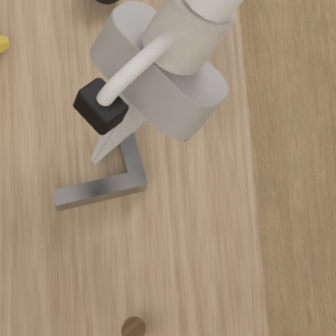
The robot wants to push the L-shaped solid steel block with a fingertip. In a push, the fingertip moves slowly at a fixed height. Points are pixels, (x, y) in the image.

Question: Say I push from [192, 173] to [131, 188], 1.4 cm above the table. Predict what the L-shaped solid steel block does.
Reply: It slides, and turns clockwise by about 15° (seen from above).
